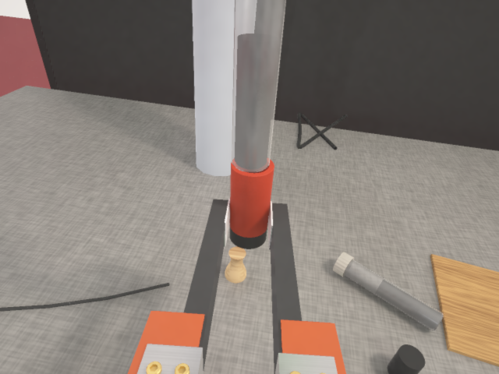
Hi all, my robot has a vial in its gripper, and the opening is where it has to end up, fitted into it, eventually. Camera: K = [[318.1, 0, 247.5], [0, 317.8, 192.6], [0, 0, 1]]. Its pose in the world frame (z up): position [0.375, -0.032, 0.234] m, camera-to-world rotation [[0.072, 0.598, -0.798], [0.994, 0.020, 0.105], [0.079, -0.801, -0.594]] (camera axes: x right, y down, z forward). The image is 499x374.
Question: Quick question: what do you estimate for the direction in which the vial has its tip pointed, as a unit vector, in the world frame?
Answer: [0.00, 0.03, -1.00]

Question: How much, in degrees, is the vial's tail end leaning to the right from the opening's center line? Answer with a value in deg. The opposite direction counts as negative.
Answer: 0

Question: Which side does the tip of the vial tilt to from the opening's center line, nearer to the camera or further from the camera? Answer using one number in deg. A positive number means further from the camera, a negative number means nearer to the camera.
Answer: 0

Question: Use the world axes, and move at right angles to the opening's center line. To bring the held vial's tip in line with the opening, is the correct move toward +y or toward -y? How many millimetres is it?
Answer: 3.4 mm +y

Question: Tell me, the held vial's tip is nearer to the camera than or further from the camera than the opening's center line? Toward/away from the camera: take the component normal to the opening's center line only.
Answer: Nearer

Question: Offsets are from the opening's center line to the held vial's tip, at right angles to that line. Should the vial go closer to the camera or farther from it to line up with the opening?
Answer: Farther

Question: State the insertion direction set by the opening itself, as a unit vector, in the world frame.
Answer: [0.00, 0.03, -1.00]
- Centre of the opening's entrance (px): (252, 163)
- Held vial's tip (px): (250, 163)
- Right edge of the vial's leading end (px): (267, 164)
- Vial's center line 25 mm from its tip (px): (253, 108)
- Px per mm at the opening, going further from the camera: 1.0
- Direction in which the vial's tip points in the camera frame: [-0.05, 0.80, 0.60]
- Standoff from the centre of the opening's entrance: 12.8 mm
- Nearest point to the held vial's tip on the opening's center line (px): (254, 141)
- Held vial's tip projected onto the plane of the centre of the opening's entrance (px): (249, 187)
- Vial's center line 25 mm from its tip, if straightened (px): (253, 108)
